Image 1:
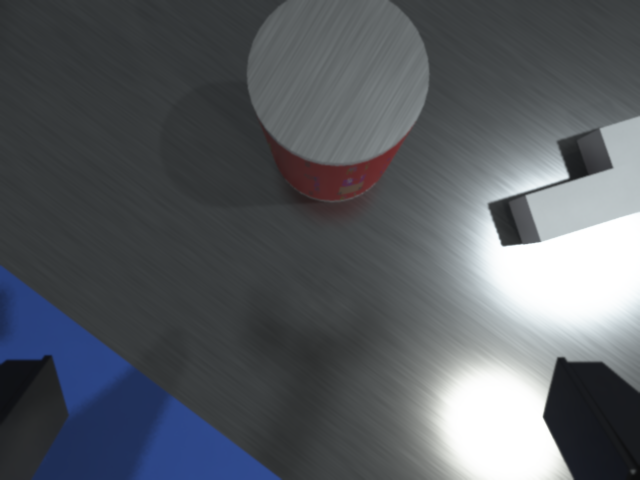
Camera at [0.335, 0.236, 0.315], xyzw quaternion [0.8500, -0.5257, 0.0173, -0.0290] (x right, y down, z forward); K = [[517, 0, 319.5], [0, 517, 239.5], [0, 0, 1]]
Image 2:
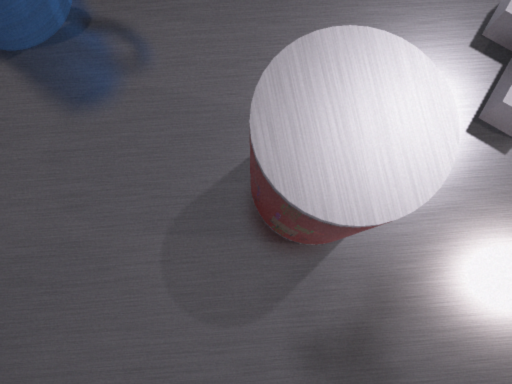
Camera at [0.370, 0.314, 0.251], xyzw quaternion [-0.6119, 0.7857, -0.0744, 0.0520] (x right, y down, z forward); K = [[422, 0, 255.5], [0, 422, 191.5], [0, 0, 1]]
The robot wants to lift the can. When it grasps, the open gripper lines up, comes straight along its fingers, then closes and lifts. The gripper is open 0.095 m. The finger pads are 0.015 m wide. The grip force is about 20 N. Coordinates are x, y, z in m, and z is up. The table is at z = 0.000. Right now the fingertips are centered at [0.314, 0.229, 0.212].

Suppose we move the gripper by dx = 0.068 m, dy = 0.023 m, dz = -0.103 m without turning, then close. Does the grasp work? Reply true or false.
false
